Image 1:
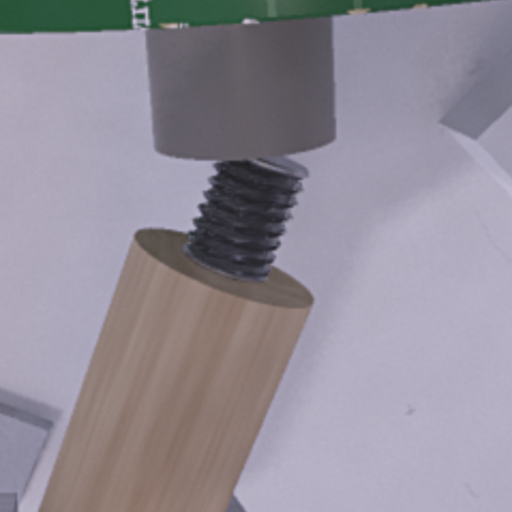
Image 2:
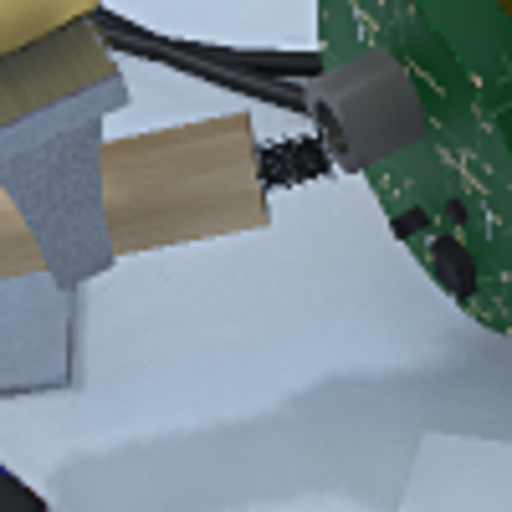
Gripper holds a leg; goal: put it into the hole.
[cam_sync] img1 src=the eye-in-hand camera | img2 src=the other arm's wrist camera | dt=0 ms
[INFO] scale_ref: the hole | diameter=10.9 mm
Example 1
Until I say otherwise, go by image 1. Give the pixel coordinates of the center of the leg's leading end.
(266, 154)
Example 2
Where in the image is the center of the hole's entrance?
(243, 140)
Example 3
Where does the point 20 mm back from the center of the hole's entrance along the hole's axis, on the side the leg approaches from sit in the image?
(253, 325)
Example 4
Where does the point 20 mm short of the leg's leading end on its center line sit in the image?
(200, 325)
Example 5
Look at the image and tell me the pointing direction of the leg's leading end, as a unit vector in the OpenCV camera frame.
[0.32, -0.92, -0.24]
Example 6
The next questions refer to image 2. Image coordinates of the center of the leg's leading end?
(330, 154)
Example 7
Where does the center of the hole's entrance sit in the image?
(331, 128)
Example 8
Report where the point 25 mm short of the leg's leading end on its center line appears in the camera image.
(190, 182)
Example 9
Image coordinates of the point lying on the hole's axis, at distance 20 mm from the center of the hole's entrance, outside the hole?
(232, 180)
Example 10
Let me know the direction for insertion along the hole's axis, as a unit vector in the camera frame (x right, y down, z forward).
[0.79, -0.48, 0.39]
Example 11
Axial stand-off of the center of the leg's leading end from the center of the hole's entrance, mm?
2.3 mm
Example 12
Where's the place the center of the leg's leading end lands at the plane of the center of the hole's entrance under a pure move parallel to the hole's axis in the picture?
(341, 148)
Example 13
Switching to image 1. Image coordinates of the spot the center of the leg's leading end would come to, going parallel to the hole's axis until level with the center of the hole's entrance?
(265, 133)
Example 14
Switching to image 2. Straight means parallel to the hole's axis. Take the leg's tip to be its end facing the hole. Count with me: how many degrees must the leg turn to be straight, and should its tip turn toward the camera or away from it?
17.4 degrees, away from the camera.
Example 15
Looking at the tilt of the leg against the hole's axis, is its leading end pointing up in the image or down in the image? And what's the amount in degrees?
down, 16.5°
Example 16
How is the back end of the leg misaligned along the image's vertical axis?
Tilted up
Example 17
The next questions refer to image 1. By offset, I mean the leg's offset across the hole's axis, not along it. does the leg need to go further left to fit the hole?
yes
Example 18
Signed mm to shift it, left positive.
2.2 mm
